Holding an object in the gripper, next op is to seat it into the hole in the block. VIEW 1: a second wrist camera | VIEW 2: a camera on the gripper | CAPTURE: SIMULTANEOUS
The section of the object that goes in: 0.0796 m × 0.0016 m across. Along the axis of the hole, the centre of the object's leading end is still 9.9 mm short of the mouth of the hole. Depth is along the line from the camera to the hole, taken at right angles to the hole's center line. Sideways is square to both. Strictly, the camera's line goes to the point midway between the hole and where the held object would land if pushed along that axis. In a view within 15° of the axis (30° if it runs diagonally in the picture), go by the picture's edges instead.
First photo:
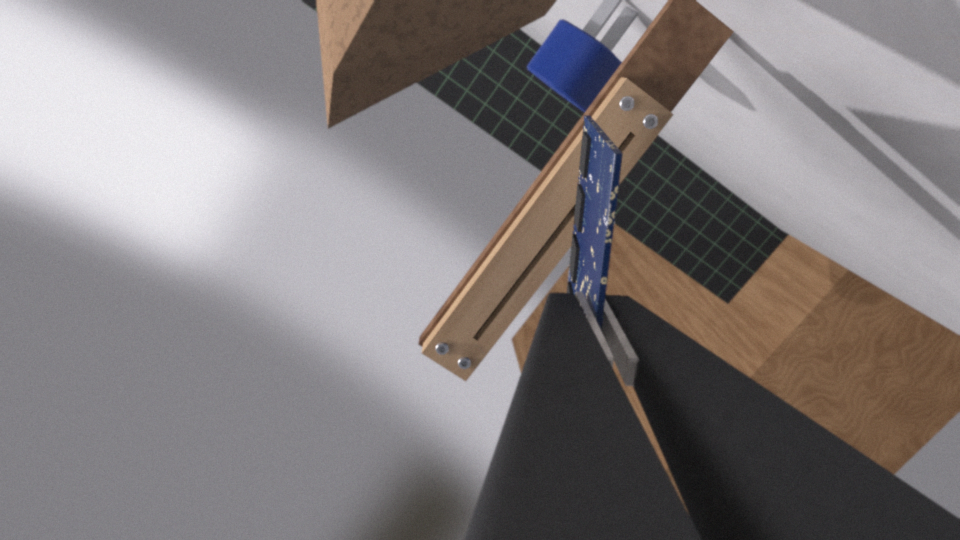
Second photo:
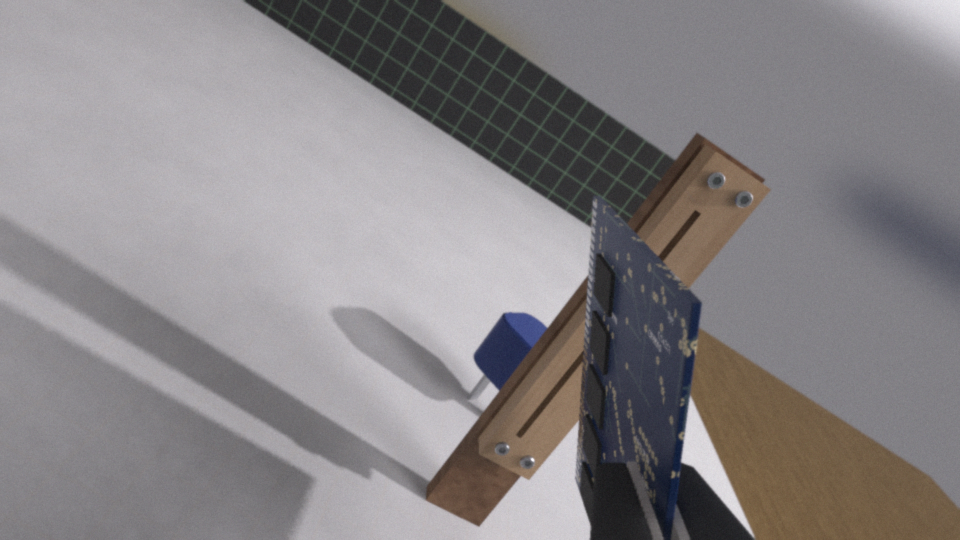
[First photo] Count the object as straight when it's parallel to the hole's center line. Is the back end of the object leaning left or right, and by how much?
Left, 4.2°
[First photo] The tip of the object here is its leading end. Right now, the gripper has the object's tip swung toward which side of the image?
Right
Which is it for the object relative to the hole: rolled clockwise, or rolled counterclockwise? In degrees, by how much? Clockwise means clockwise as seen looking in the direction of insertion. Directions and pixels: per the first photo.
counterclockwise, 32.5°
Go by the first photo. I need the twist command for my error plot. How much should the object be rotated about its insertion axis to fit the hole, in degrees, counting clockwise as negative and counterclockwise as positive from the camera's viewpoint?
-32.5°
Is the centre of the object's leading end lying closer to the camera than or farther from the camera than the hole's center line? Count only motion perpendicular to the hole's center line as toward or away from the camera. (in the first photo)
farther
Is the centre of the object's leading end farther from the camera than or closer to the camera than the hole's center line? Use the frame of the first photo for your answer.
farther
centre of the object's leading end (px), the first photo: (573, 253)
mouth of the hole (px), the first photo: (550, 241)
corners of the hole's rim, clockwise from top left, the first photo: (627, 135), (632, 139), (480, 337), (475, 334)
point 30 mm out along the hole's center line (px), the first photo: (563, 270)
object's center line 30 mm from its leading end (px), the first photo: (582, 289)
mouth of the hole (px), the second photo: (601, 332)
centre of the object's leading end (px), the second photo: (586, 348)
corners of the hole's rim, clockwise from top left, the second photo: (691, 214), (697, 218), (523, 435), (517, 431)
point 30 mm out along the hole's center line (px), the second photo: (625, 394)
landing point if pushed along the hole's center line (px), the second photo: (580, 330)
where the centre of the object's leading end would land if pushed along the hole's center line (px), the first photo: (568, 244)
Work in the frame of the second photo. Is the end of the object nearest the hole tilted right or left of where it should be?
left
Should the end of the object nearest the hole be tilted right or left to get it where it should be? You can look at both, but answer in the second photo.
right
